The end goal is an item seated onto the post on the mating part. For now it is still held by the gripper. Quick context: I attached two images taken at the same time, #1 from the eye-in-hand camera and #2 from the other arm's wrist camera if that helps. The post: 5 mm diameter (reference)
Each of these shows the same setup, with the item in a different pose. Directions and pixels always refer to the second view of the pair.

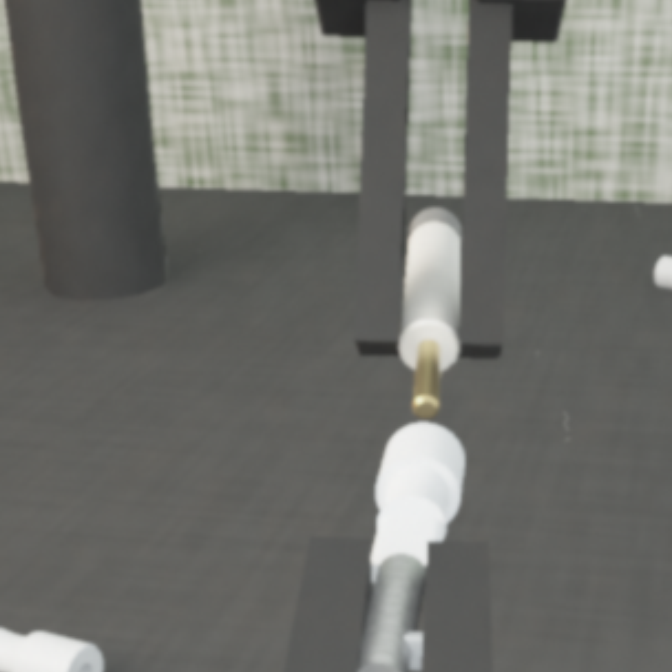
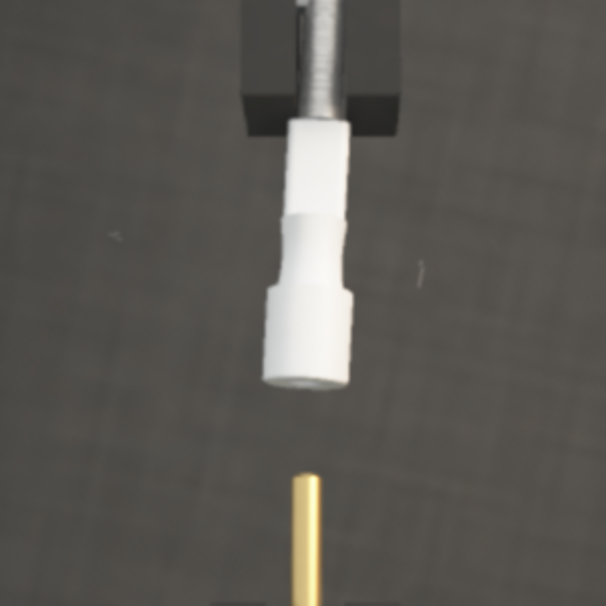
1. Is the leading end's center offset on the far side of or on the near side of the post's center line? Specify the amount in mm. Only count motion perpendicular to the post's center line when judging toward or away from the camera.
far side, 1.2 mm

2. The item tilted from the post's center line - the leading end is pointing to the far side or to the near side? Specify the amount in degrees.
far side, 8°

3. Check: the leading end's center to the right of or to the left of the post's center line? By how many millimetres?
left, 0.3 mm
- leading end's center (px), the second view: (305,383)

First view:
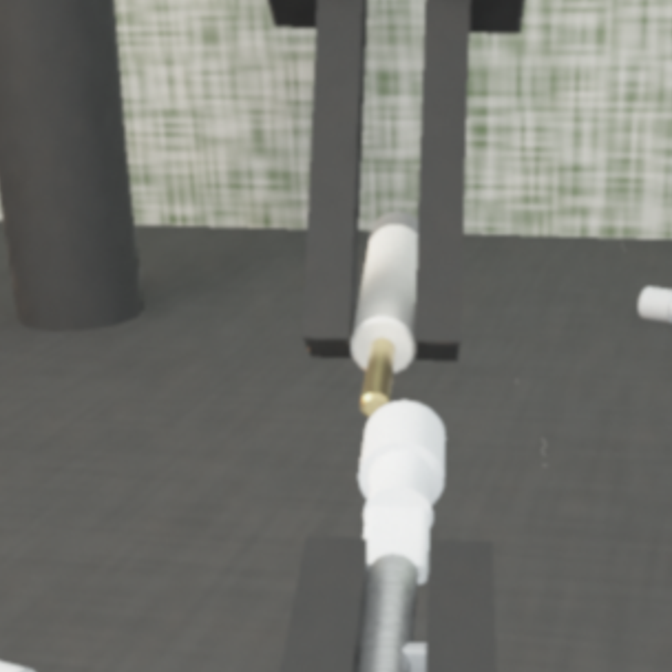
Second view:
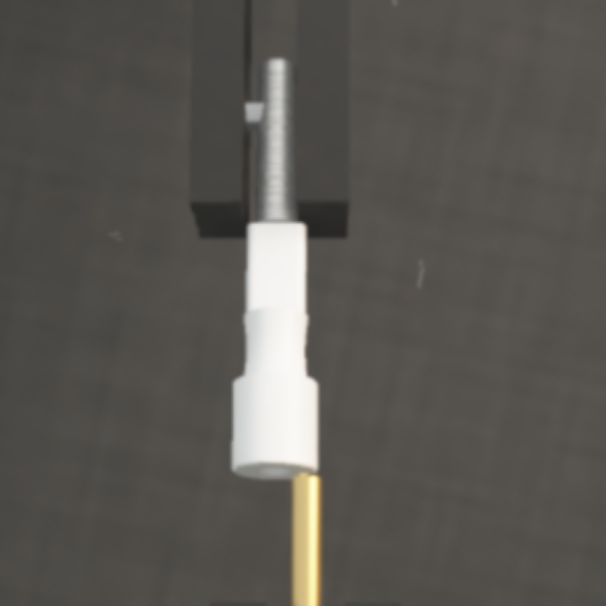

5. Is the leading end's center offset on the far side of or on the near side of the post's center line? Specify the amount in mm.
far side, 4.9 mm

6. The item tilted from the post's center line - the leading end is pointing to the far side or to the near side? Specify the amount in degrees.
0°

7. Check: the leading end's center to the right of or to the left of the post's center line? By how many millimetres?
left, 5.2 mm
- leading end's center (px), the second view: (274,471)

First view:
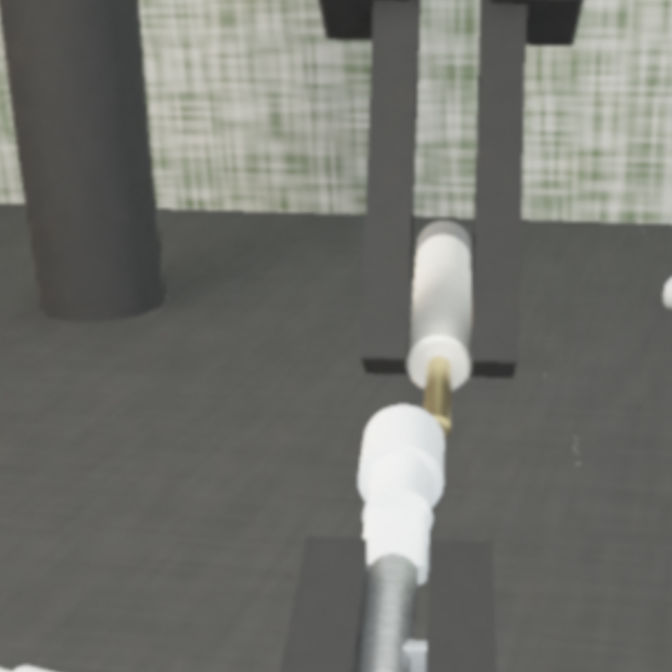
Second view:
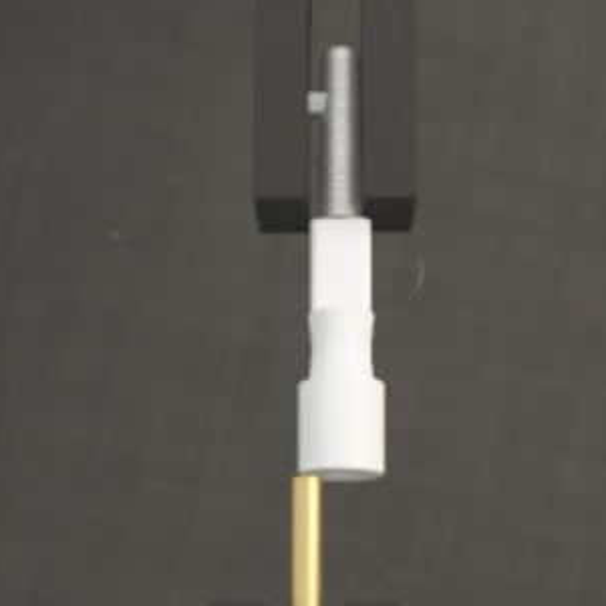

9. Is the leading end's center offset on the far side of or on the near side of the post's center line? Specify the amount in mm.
far side, 1.9 mm

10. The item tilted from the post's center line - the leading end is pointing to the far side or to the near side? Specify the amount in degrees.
far side, 3°

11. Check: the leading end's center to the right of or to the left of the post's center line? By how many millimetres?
right, 5.6 mm
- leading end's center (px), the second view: (341,475)

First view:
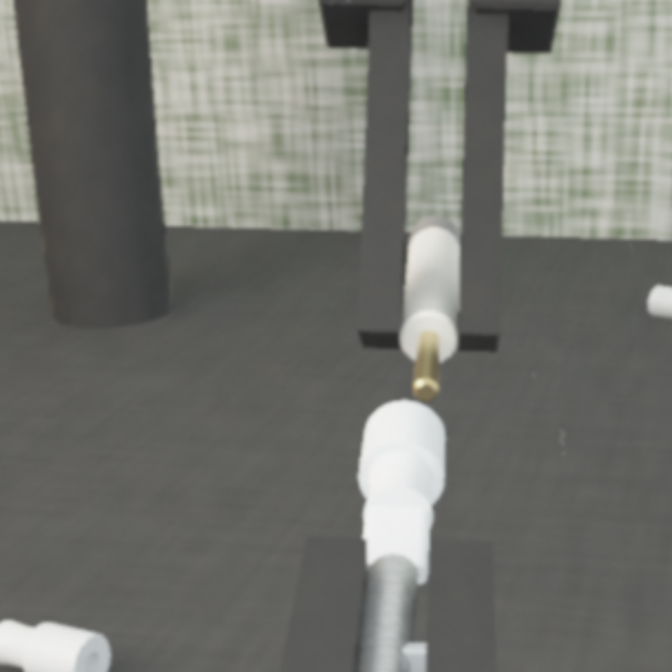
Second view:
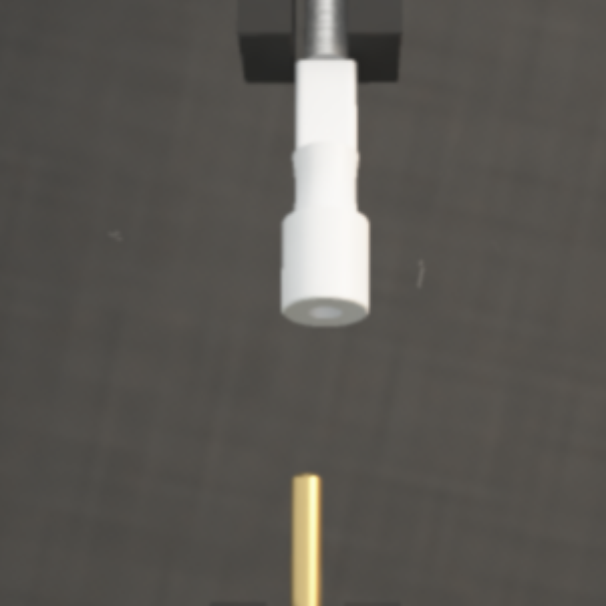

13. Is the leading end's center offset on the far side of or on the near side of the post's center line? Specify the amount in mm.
near side, 4.1 mm

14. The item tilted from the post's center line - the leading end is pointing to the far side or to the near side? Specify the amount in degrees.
0°

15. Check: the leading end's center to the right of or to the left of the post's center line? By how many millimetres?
right, 2.9 mm
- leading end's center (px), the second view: (325,312)

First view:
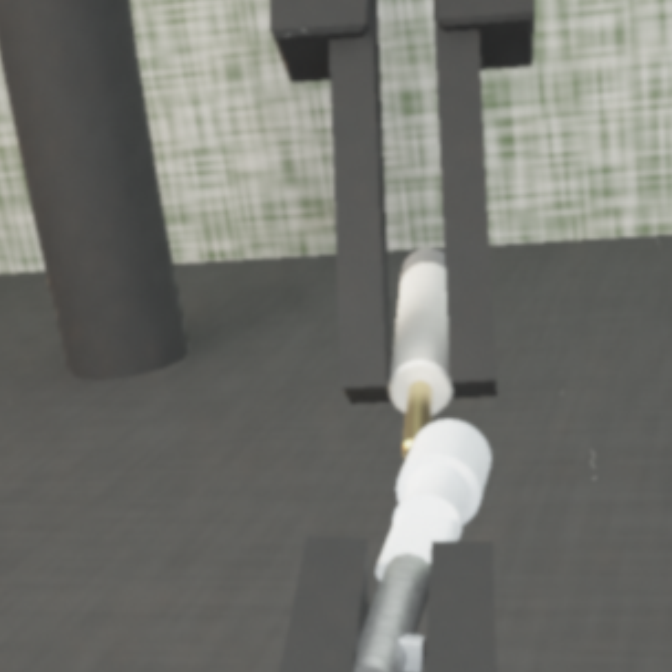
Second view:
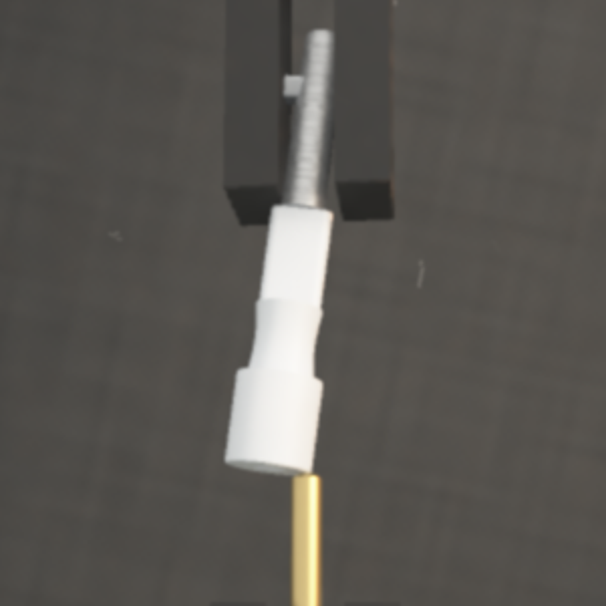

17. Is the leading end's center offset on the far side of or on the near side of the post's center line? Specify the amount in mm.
far side, 0.6 mm

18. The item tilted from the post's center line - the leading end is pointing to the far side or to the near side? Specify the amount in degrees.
far side, 6°

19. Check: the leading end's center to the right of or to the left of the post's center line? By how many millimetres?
left, 6.3 mm
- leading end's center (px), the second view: (267,468)

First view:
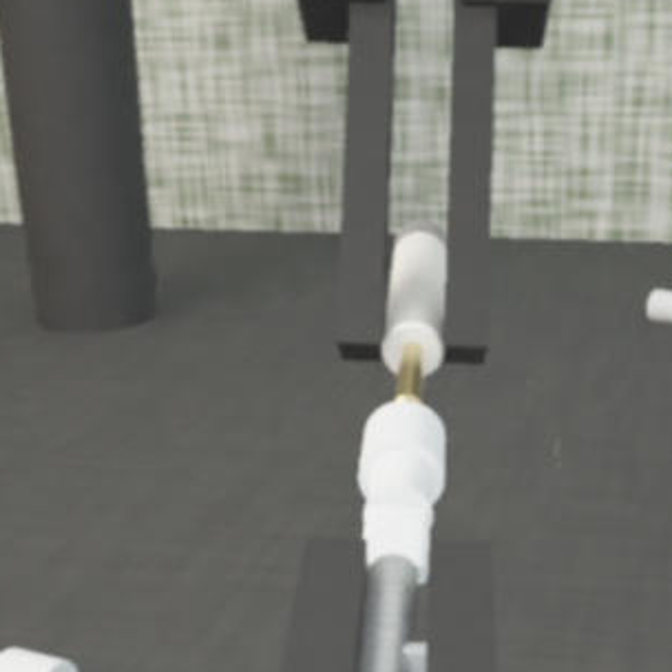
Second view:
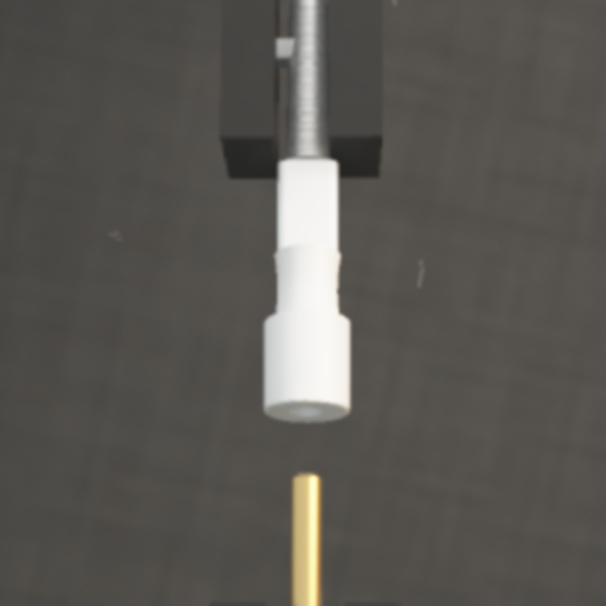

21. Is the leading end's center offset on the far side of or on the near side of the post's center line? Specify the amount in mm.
0.0 mm

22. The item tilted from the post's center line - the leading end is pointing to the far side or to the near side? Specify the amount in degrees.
0°

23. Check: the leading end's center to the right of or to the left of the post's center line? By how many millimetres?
0.0 mm
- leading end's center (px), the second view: (306,412)
